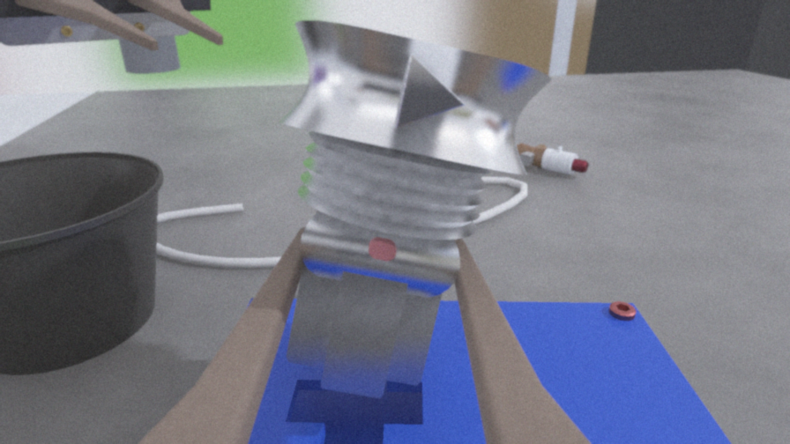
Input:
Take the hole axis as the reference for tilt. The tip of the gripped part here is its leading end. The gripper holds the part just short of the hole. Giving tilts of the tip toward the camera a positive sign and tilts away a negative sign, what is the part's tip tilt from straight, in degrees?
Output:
+14°
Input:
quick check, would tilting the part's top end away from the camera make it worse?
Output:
yes
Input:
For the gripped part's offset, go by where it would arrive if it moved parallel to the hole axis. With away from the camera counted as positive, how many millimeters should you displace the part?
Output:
-3.9 mm
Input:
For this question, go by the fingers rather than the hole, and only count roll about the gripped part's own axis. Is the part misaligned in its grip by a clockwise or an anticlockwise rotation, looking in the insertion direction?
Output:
Anticlockwise
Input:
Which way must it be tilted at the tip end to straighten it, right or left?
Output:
right
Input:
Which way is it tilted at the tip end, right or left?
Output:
left
